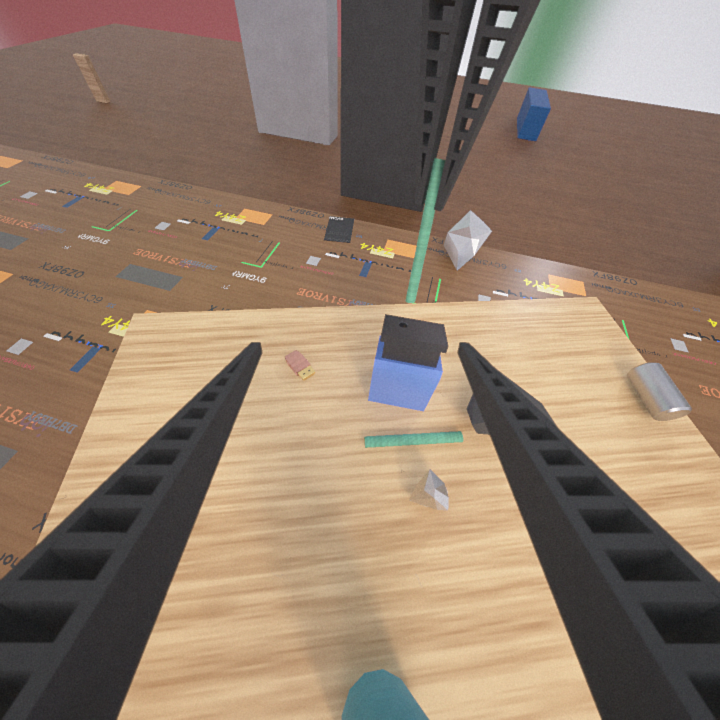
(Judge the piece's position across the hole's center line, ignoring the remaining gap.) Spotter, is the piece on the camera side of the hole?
Yes
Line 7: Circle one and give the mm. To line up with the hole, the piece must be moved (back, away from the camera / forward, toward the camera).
Back, away from the camera, 15.4 mm
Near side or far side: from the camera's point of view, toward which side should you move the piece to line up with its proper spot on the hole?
Far side
